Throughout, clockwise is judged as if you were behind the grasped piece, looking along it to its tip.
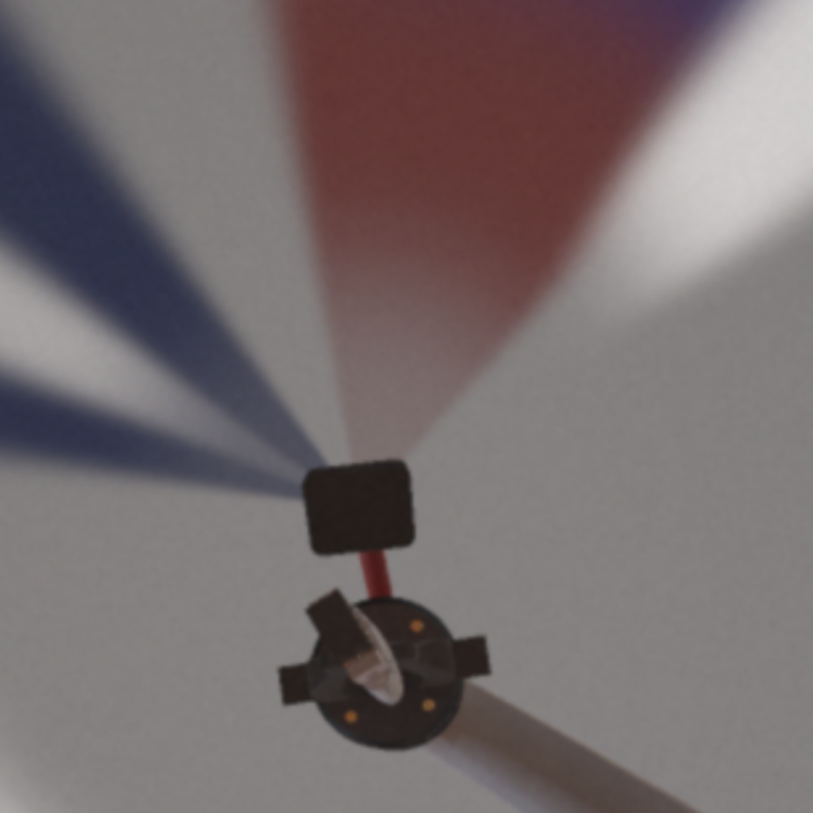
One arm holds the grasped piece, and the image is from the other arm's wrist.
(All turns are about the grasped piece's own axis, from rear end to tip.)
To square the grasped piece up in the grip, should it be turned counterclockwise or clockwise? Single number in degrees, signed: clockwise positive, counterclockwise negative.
-22
